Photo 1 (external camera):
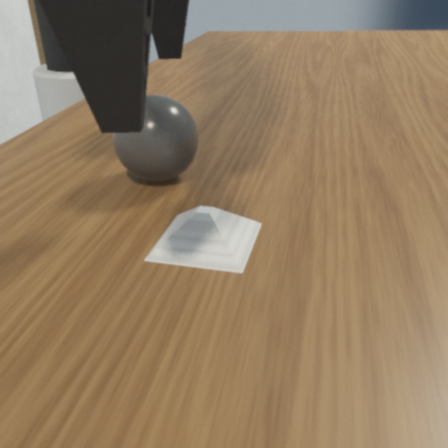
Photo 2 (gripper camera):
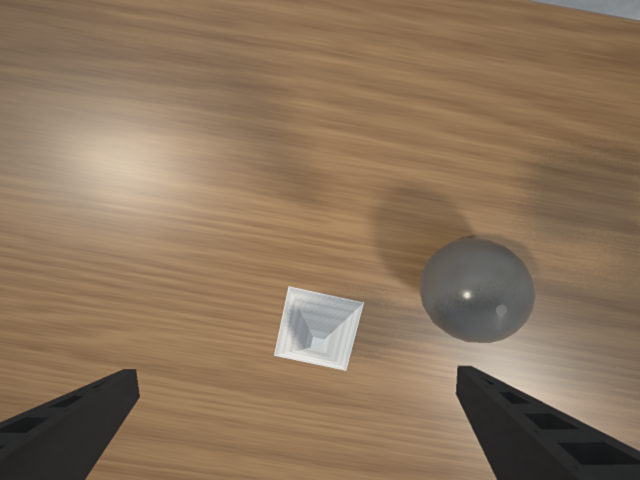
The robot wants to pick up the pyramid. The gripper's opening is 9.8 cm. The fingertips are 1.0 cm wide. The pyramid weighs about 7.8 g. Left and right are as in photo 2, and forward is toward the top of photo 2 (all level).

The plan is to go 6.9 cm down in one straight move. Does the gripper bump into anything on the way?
Yes
